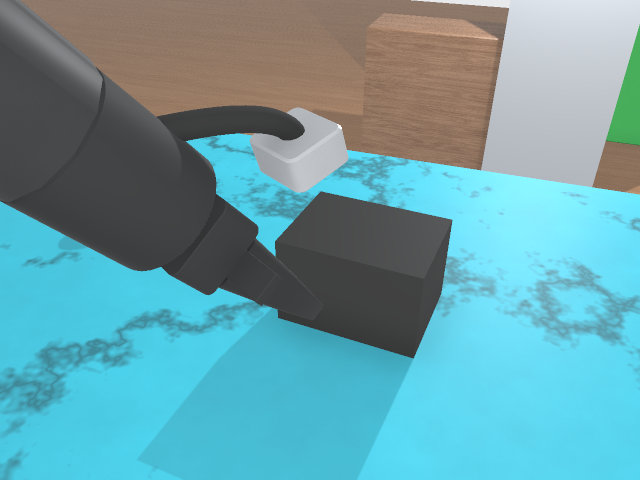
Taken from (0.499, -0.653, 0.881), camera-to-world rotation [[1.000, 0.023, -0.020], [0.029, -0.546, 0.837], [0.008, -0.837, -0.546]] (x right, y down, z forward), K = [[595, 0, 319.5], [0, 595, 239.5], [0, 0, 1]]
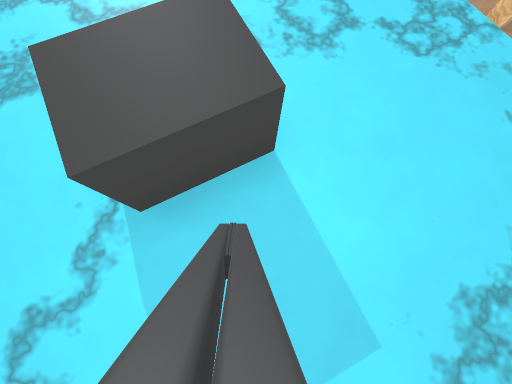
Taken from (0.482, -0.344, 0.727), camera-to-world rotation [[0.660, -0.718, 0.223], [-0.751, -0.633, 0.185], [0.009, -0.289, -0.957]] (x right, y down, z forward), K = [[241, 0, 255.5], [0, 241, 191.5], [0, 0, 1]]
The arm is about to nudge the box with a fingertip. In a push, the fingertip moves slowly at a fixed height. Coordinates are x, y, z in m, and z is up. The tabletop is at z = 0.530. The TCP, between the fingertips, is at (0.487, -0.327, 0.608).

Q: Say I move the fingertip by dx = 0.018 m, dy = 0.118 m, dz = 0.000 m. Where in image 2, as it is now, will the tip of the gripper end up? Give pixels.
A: (109, 79)

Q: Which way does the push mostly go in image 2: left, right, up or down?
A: up

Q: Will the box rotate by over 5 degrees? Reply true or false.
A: true
